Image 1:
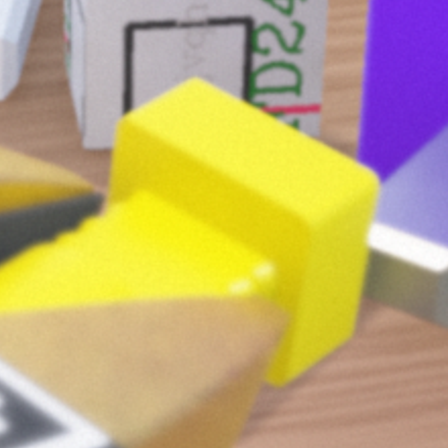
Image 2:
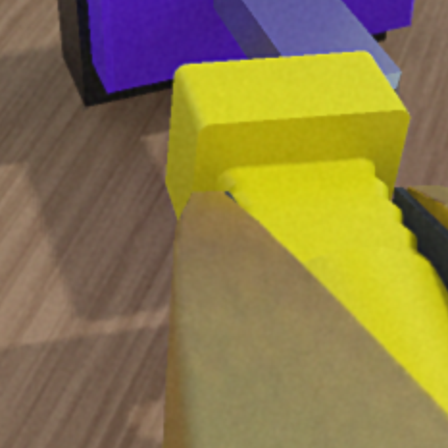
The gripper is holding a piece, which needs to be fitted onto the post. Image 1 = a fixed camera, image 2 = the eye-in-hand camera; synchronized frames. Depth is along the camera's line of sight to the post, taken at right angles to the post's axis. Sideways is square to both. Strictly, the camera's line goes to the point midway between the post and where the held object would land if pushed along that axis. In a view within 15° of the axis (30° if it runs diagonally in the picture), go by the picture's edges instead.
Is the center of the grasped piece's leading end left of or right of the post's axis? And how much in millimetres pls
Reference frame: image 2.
left, 8.4 mm
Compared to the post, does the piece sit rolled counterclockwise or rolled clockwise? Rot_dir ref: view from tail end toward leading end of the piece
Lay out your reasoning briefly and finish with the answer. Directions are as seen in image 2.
Across its leading end, its midline runs from [168, 128] to [359, 113]
Matched to the post, that would run from [168, 134] to [360, 107]
So it's rolled about 5° clockwise
Final answer: clockwise
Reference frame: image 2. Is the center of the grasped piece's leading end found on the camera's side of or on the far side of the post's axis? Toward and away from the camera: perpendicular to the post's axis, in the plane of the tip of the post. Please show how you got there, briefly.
Image 2: leading end at [264, 121], post at [357, 115]
Image 1: leading end at [271, 208], post at [393, 279]
Let g be the gap along the axis, d the offset away from image 2's camera, and s the offset to the right in image 2
s ≈ -8.4 mm
In image 2 it looks -4.5 mm out along the axis: 0.77 g + 0.64 d + 0.03 s = -4.5
In image 1 it looks -11.4 mm across the axis (down is positive): 0.87 d + 0.5 s = -11.4
Solving: g = 1.4 mm, d = -8.3 mm
Final answer: camera's side
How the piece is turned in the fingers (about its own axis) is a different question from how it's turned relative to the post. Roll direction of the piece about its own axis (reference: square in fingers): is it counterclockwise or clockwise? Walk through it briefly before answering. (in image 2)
Across its leading end, its midline runs from [168, 128] to [359, 113]
Square in the fingers, that would run from [169, 123] to [358, 118]
So it's rolled about 4° counterclockwise
Final answer: counterclockwise
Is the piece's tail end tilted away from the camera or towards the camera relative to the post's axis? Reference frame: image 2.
towards
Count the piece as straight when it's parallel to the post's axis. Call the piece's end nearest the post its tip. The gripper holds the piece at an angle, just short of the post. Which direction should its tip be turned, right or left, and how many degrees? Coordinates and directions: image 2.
Left, 5 degrees
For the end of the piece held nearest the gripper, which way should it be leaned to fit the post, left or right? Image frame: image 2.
right
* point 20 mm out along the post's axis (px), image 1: [267, 397]
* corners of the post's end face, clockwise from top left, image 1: [352, 237], [439, 269], [434, 321], [348, 288]
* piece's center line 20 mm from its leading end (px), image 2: [333, 267]
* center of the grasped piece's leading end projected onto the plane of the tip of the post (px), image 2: [259, 113]
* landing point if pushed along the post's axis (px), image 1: [279, 201]
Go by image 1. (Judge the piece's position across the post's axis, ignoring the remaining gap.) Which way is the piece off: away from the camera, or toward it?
away
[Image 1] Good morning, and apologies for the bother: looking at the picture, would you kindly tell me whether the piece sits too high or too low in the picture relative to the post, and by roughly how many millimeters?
Too high, by 11.2 mm
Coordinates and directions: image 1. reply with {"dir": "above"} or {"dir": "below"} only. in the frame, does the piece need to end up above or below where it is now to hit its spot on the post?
{"dir": "below"}
